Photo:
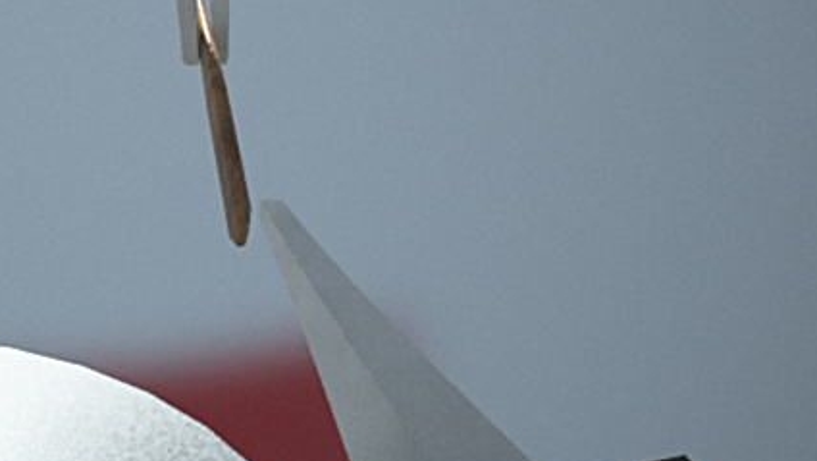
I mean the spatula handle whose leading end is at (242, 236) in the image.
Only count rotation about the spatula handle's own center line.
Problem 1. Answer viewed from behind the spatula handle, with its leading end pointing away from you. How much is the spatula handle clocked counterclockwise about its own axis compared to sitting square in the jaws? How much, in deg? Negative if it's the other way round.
9
